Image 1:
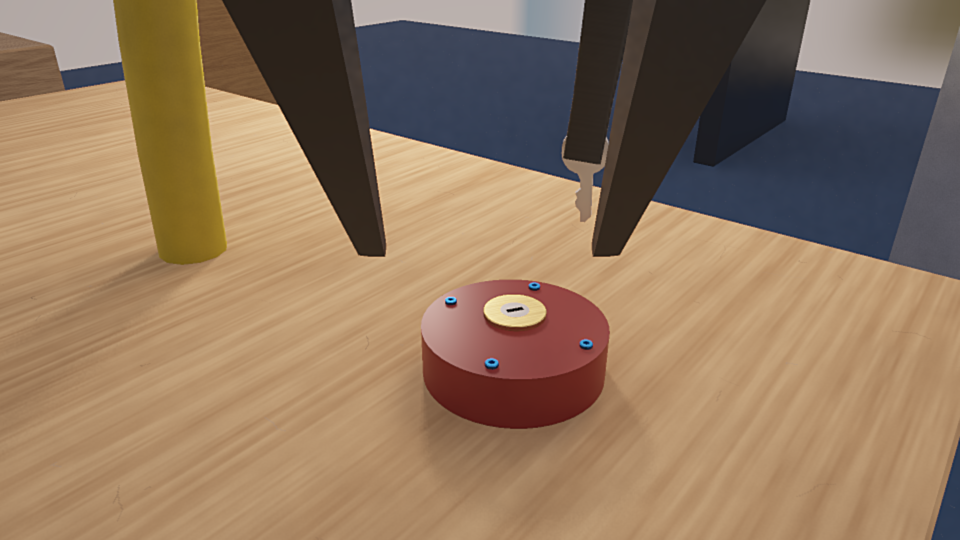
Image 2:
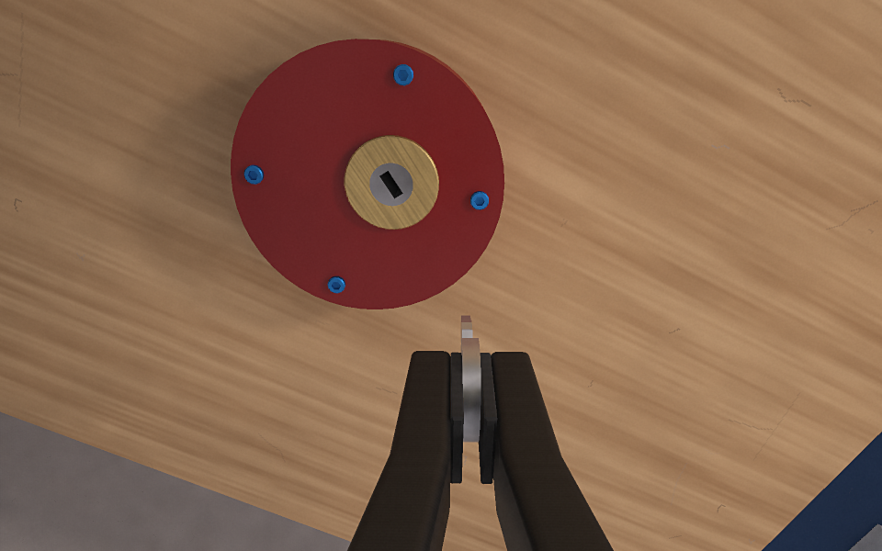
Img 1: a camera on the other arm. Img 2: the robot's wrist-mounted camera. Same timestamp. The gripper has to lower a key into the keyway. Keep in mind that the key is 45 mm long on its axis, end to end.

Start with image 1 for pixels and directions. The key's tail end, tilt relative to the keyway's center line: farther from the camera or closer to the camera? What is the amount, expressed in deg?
0°
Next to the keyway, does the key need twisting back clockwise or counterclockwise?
counterclockwise
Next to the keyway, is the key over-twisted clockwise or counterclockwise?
clockwise
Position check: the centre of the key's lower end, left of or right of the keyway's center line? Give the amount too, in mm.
right, 30 mm
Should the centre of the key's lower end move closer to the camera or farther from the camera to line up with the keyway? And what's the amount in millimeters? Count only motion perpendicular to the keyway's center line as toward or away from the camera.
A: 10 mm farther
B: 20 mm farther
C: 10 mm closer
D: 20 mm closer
D
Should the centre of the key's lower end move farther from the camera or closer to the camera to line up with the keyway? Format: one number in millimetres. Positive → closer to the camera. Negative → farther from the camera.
20
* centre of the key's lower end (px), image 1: (582, 221)
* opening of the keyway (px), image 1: (514, 309)
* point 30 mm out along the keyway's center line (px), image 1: (516, 253)
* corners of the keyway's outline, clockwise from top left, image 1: (505, 309), (521, 306), (524, 309), (507, 312)
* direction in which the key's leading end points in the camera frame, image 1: [0.03, 0.89, 0.45]
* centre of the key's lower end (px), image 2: (465, 319)
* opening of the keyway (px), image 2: (391, 184)
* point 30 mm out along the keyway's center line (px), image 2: (380, 211)
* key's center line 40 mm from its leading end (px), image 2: (470, 403)
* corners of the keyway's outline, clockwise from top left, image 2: (379, 176), (388, 170), (403, 193), (394, 198)
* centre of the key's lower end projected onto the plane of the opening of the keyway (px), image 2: (462, 265)
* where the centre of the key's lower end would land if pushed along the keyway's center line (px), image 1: (576, 293)
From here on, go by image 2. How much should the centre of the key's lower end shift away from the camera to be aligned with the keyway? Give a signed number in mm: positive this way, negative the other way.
-25
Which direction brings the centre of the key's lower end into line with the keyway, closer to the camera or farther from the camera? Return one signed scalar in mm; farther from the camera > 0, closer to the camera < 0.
-25
